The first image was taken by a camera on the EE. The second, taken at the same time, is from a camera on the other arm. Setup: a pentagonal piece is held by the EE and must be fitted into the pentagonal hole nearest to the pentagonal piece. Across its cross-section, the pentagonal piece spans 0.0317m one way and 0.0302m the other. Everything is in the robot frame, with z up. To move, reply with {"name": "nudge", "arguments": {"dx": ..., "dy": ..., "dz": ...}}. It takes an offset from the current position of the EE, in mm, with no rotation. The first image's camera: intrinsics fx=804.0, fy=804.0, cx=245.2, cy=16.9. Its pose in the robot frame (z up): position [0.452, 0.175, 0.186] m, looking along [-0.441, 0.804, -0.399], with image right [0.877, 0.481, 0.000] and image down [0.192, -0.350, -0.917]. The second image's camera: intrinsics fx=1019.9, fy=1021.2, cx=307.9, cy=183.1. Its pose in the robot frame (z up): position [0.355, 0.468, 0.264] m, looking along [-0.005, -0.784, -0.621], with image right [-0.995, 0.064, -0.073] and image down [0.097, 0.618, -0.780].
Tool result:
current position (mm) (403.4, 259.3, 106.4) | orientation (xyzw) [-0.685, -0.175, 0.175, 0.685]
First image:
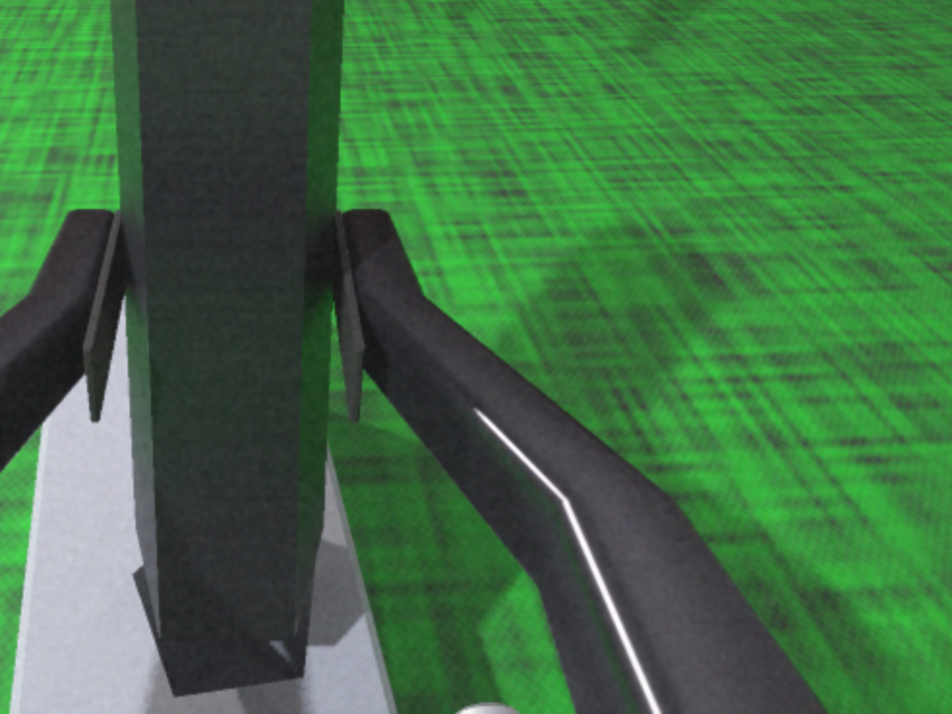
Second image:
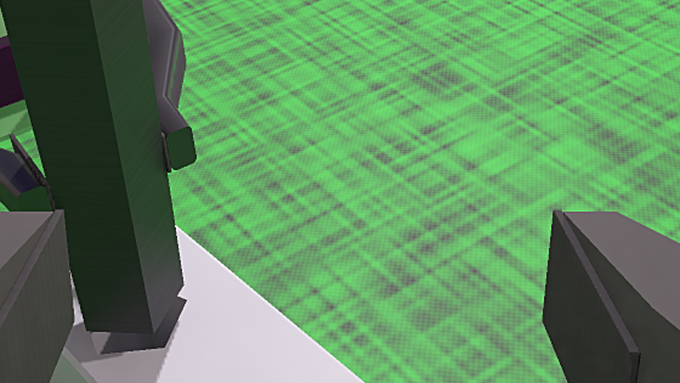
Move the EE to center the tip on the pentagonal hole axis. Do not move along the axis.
{"name": "nudge", "arguments": {"dx": 0.0, "dy": -0.1, "dz": 0.0}}
